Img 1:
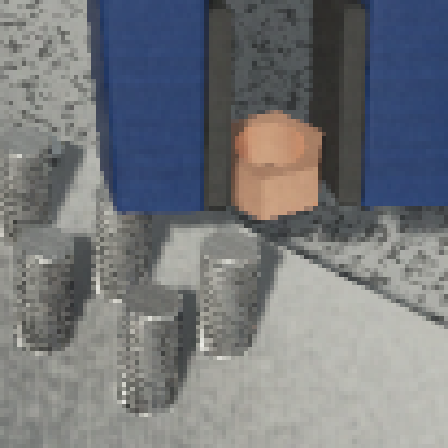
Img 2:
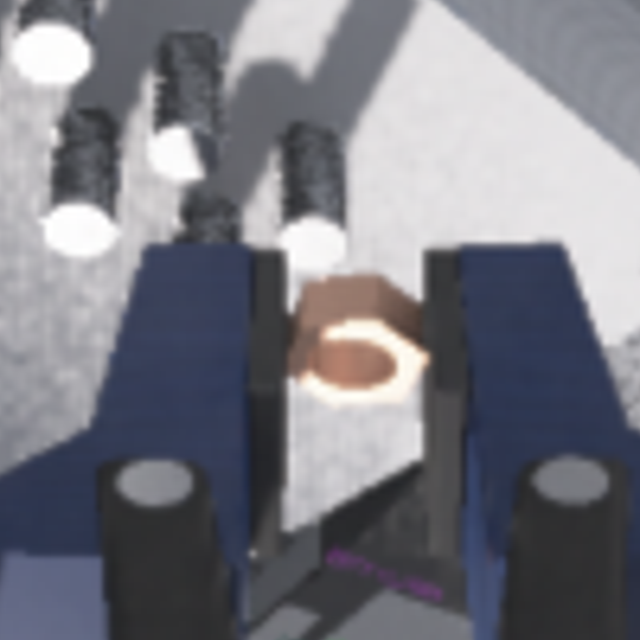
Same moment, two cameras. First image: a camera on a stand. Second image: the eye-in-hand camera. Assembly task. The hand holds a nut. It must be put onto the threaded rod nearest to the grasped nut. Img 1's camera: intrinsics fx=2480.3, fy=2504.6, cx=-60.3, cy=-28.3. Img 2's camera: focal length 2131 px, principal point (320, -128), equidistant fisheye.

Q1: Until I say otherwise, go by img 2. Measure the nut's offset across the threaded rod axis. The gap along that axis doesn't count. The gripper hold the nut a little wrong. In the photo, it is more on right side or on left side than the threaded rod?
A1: Right side
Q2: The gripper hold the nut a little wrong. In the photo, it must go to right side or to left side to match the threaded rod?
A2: Left side
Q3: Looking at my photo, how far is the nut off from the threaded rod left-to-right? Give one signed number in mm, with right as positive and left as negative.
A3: +3.4 mm
